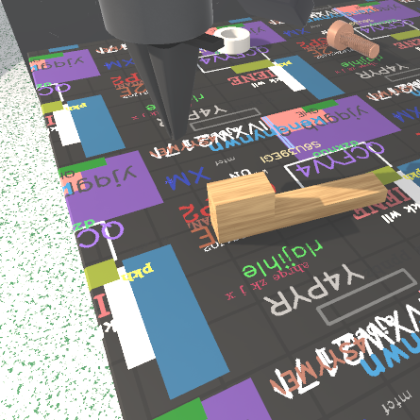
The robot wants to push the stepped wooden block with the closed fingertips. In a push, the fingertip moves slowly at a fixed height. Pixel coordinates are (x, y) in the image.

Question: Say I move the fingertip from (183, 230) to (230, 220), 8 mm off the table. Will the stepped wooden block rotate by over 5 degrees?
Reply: No.
